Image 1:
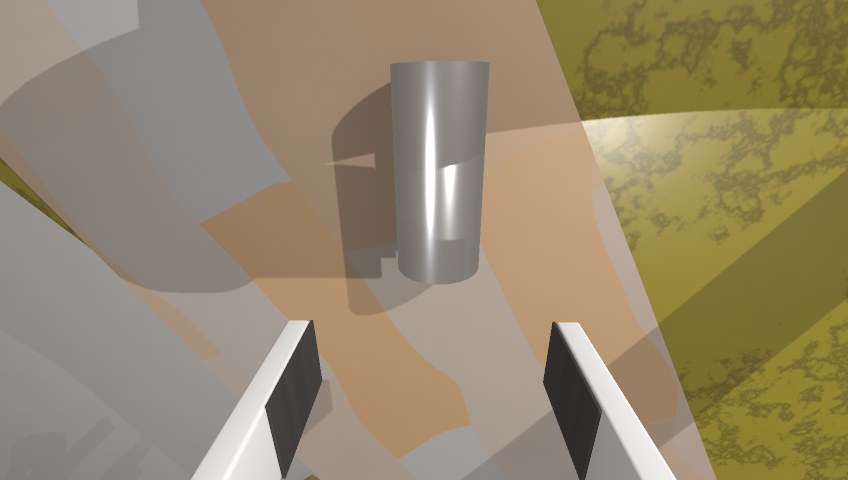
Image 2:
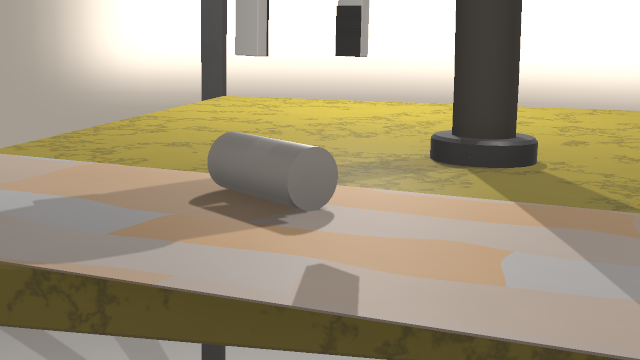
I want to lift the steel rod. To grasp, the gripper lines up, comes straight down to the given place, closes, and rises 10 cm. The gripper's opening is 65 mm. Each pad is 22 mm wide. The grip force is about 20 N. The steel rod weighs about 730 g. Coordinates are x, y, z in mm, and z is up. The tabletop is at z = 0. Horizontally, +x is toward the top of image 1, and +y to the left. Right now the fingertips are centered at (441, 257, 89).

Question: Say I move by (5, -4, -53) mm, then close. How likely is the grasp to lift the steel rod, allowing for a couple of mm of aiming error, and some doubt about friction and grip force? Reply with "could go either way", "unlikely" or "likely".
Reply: unlikely

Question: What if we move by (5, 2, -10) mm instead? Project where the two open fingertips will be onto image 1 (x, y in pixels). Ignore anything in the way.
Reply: (317, 316) and (532, 317)

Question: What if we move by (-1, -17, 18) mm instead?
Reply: (366, 405) and (639, 408)

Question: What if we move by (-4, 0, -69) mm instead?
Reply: (362, 259) and (502, 259)

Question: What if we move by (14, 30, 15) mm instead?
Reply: (164, 343) and (444, 345)
